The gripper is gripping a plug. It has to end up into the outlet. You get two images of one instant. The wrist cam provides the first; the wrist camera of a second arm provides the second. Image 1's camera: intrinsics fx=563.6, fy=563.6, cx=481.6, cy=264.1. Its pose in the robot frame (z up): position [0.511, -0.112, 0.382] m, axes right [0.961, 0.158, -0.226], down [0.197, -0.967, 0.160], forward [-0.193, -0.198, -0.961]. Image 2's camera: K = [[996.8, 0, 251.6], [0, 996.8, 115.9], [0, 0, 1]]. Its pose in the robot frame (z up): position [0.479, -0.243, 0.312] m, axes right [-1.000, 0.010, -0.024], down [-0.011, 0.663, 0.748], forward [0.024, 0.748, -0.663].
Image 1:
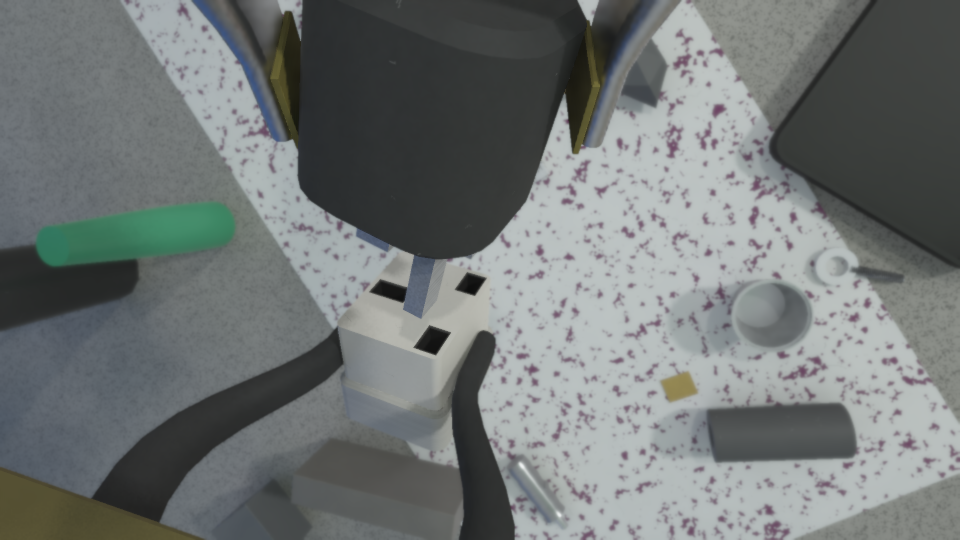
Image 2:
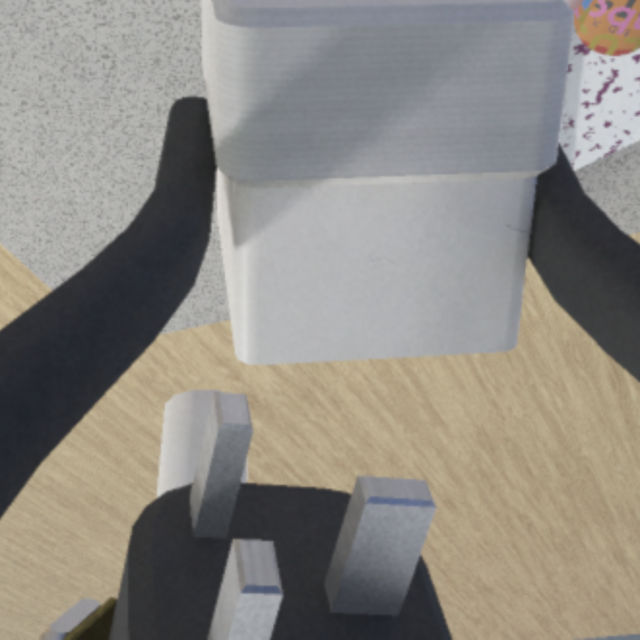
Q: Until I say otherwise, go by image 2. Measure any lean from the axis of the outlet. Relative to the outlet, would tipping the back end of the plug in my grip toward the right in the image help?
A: Yes
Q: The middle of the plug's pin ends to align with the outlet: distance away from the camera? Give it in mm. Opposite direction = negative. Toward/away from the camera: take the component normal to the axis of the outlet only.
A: 10
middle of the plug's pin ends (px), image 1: [406, 256]
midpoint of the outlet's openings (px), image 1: [417, 299]
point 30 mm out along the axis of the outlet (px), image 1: [413, 194]
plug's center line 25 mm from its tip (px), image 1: [426, 154]
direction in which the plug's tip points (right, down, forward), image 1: [-0.23, 0.74, 0.63]
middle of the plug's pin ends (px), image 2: [331, 483]
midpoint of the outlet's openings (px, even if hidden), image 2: [350, 270]
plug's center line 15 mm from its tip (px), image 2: [301, 586]
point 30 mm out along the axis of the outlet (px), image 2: [340, 490]
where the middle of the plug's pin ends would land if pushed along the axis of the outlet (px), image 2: [337, 319]
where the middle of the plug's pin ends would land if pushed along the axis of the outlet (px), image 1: [410, 326]
